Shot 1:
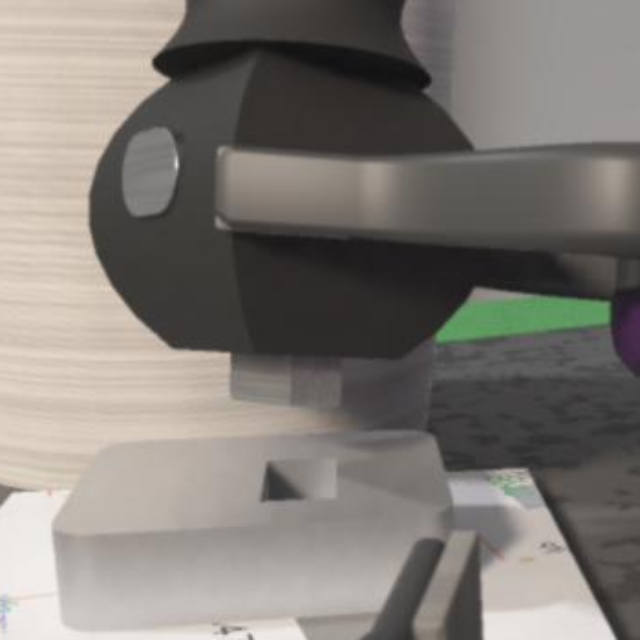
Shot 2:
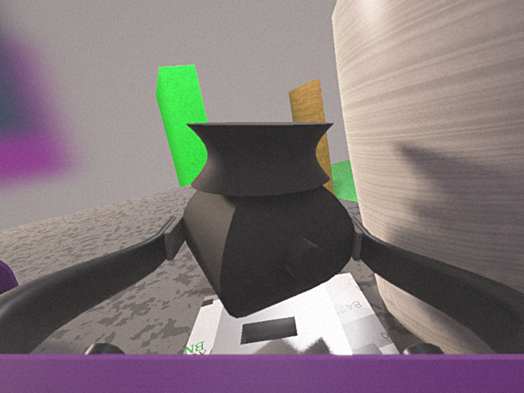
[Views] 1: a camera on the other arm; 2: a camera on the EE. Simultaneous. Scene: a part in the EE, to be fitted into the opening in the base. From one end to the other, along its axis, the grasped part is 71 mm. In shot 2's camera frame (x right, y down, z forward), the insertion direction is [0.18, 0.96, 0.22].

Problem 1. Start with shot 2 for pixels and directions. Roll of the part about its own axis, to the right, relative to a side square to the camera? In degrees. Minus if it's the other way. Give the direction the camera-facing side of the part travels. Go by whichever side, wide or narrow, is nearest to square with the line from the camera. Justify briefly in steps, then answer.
Across its tip, its midline runs from [242, 308] to [283, 292]
Square to the camera, that would run from [240, 300] to [287, 300]
So it's rolled about 30° to the right
=> 30

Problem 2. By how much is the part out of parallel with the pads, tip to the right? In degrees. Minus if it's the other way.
0

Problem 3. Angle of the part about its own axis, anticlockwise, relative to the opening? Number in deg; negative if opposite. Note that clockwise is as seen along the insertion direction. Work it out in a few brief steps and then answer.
Across its tip, its midline runs from [242, 308] to [283, 292]
Matched to the opening, that would run from [240, 300] to [287, 300]
So it's rolled about 30° anticlockwise
=> 30

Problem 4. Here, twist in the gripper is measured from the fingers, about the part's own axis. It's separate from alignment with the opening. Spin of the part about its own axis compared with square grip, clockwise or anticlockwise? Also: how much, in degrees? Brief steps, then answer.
Across its tip, its midline runs from [242, 308] to [283, 292]
Square in the fingers, that would run from [240, 300] to [287, 300]
So it's rolled about 30° anticlockwise
=> 30 deg anticlockwise

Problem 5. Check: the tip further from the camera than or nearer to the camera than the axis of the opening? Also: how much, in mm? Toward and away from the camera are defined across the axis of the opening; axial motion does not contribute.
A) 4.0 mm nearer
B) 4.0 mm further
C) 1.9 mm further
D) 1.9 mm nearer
C

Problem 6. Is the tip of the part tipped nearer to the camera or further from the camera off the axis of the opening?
Further

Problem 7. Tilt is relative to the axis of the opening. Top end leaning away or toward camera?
toward

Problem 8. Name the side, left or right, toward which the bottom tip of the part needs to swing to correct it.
right

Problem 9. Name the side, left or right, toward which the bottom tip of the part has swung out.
left
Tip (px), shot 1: [283, 403]
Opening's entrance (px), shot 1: [300, 478]
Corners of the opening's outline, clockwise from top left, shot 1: [266, 460], [336, 457], [336, 497], [259, 501]
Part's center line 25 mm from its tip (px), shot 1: [288, 247]
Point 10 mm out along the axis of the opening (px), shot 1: [297, 419]
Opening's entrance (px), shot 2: [268, 329]
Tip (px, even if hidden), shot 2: [263, 300]
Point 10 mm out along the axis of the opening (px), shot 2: [264, 309]
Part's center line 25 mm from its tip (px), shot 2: [263, 246]
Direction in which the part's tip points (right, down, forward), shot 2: [0.00, 0.95, 0.30]
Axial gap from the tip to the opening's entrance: 12.8 mm
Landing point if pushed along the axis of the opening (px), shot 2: [268, 326]
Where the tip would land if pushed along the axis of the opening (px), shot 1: [288, 478]

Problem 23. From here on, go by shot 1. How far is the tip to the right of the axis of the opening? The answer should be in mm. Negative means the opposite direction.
-1.9

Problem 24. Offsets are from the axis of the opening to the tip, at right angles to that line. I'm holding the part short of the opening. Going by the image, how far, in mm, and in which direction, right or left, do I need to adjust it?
1.9 mm, right

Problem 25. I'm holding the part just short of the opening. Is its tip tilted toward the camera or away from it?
Toward the camera.

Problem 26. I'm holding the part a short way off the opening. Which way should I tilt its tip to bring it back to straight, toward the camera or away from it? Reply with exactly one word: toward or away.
away
